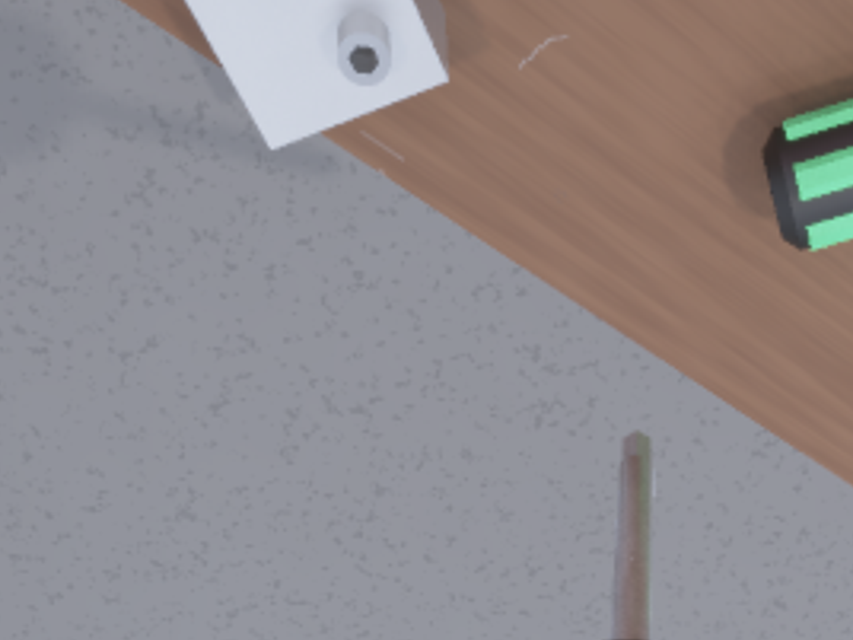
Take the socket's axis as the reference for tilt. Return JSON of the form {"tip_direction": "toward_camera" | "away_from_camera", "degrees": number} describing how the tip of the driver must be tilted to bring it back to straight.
{"tip_direction": "toward_camera", "degrees": 20}
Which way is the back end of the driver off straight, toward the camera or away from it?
Toward the camera, by 20°.
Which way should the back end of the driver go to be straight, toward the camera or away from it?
Away from the camera, by 20°.
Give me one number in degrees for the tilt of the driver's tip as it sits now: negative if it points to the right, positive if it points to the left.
-6°
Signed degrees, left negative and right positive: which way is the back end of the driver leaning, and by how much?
-6°
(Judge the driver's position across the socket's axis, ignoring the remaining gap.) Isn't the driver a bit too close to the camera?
No
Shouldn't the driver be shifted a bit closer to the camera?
Yes
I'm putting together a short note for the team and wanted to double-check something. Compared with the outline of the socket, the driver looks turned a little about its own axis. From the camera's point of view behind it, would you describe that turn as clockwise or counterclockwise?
Clockwise
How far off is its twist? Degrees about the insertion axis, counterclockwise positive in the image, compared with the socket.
-19
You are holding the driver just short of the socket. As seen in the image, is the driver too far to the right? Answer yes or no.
Yes
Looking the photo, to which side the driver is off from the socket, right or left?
Right
